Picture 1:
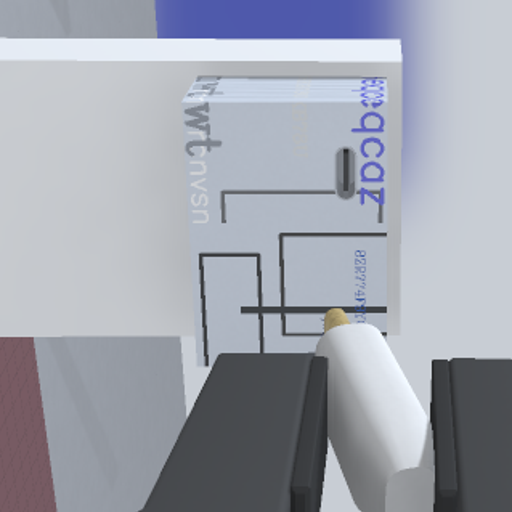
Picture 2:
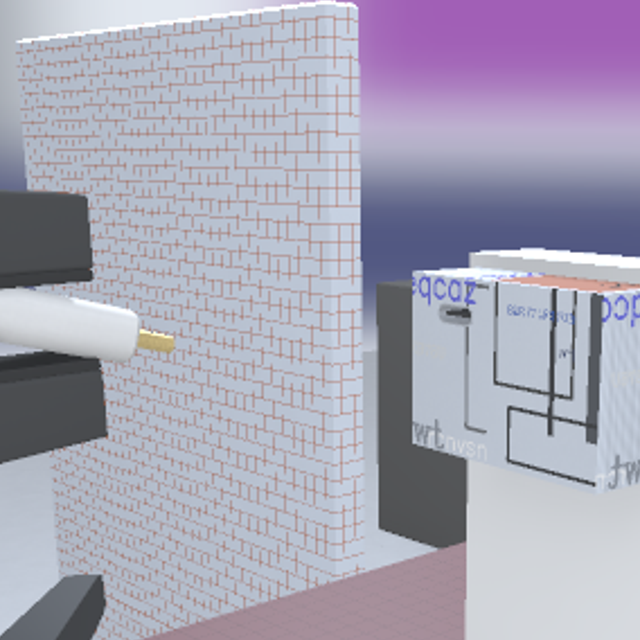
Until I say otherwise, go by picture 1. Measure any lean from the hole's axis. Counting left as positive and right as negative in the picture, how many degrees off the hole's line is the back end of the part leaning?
-15°
